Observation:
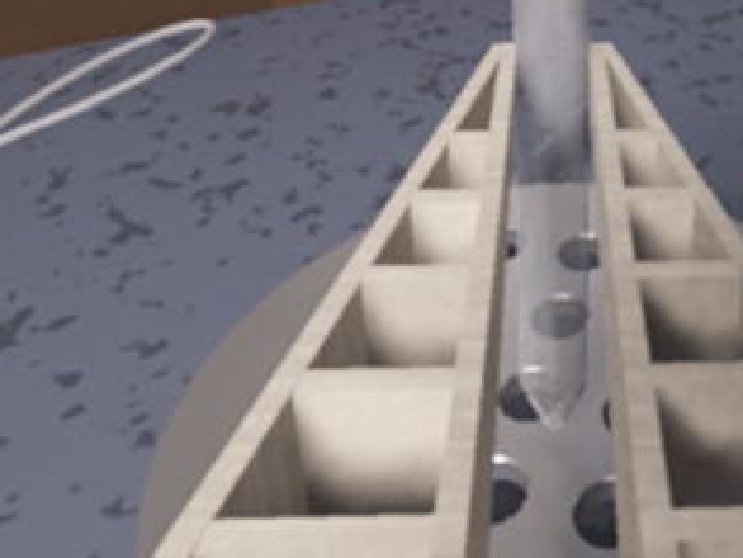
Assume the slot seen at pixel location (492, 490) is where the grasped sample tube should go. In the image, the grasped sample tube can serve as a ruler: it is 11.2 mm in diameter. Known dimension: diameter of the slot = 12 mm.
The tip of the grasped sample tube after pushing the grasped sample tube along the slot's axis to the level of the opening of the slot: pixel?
x=555, y=435
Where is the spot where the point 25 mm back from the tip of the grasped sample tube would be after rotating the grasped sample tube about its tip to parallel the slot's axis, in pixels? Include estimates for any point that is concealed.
x=540, y=309
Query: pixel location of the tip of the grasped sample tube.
x=554, y=423
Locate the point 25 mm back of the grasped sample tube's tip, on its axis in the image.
x=553, y=309
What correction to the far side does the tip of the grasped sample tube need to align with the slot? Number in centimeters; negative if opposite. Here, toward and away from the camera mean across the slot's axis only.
-0.8
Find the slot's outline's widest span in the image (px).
74
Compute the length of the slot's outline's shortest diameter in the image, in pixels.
61
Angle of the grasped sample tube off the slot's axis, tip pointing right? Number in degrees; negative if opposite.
-5.1
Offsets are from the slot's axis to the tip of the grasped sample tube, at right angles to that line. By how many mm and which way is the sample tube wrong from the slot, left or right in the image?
12 mm right
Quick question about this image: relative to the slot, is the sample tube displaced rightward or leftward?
It's displaced rightward.
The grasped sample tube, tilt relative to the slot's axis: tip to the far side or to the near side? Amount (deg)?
1.1° to the far side
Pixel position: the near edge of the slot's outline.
x=495, y=523
